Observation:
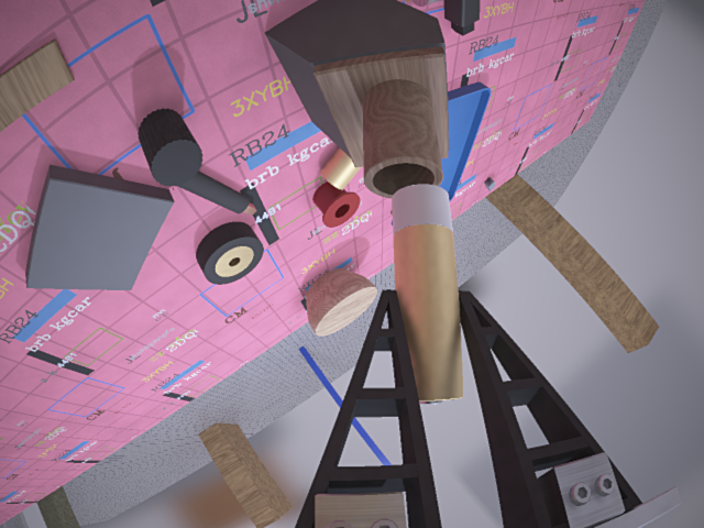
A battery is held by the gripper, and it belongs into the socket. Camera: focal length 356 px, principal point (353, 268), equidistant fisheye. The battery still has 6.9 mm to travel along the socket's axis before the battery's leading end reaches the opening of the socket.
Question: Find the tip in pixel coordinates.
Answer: (420, 198)
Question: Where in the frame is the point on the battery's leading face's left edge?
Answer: (391, 200)
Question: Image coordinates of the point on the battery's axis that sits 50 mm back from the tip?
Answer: (428, 337)
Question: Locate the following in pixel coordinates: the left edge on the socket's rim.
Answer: (372, 183)
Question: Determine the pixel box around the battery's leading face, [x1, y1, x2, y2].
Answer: [391, 183, 448, 211]
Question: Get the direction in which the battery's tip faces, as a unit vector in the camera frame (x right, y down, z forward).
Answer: [0.00, -0.95, 0.31]
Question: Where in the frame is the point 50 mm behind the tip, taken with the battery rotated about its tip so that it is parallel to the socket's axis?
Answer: (428, 337)
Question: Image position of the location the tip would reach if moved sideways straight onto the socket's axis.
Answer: (404, 196)
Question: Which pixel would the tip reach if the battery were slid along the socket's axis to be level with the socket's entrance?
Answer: (418, 182)
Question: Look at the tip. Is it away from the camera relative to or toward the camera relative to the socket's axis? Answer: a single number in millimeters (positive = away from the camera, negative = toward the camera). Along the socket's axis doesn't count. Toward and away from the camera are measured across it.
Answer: 1.8
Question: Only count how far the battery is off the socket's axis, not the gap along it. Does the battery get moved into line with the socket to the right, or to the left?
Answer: left
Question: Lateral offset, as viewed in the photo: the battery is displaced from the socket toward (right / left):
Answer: Right
